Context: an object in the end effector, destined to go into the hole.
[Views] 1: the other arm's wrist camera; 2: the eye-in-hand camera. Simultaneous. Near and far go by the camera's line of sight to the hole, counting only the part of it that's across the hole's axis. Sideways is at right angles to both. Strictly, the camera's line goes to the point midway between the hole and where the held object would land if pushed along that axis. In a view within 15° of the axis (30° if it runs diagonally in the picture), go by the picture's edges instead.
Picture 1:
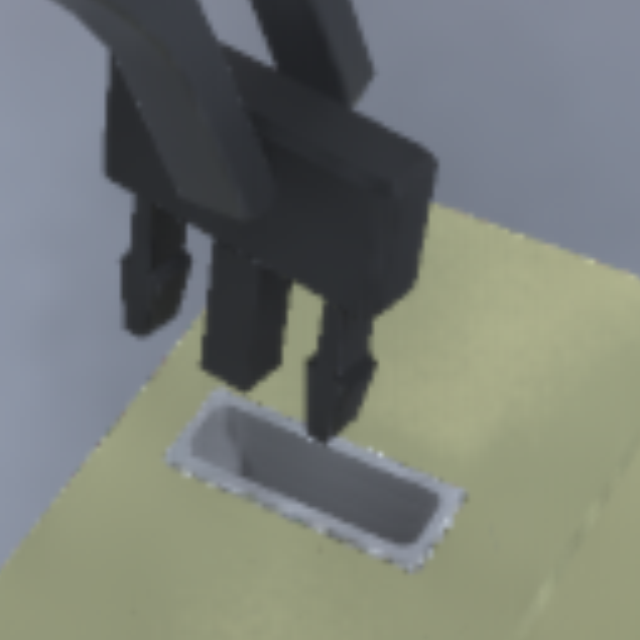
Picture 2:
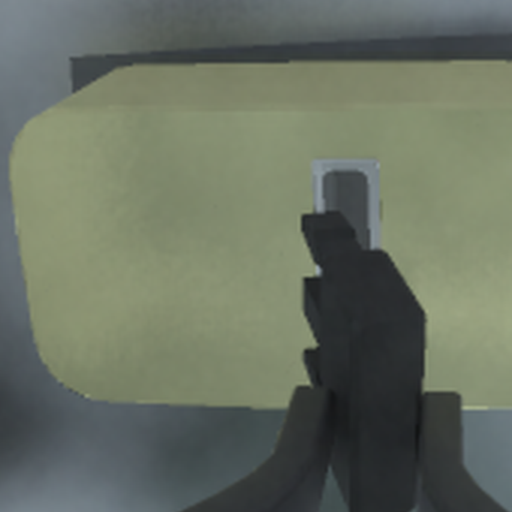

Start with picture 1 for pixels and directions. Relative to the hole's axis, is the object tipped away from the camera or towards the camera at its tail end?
Away
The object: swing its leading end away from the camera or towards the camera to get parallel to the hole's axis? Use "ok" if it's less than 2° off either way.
Away
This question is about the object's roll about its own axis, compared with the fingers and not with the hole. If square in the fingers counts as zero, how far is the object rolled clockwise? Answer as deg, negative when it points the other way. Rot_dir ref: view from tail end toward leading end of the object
1.5
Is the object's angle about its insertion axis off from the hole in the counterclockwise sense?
No.
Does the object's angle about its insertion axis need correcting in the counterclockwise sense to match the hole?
Yes.
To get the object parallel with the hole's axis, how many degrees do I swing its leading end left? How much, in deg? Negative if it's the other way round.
-21.0
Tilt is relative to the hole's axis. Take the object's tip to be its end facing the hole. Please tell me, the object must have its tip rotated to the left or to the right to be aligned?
To the right.
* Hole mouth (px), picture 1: [311, 473]
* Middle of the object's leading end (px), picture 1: [239, 371]
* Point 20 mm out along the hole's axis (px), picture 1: [267, 353]
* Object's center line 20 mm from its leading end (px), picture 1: [261, 197]
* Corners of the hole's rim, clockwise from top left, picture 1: [219, 400], [446, 496], [410, 551], [181, 451]
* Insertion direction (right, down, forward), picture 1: [0.10, 0.61, 0.79]
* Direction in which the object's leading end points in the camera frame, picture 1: [-0.20, 0.77, 0.61]
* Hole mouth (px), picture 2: [348, 257]
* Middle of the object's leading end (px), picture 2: [321, 290]
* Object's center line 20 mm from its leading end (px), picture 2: [361, 373]
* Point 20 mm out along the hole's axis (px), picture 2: [334, 311]
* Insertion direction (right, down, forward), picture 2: [-0.03, -0.25, 0.97]
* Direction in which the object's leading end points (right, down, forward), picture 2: [-0.38, -0.37, 0.85]
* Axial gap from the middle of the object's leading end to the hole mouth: 18.2 mm
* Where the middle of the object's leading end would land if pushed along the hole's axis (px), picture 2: [335, 243]
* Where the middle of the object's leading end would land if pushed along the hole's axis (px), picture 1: [282, 478]
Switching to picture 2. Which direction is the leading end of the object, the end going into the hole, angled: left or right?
left
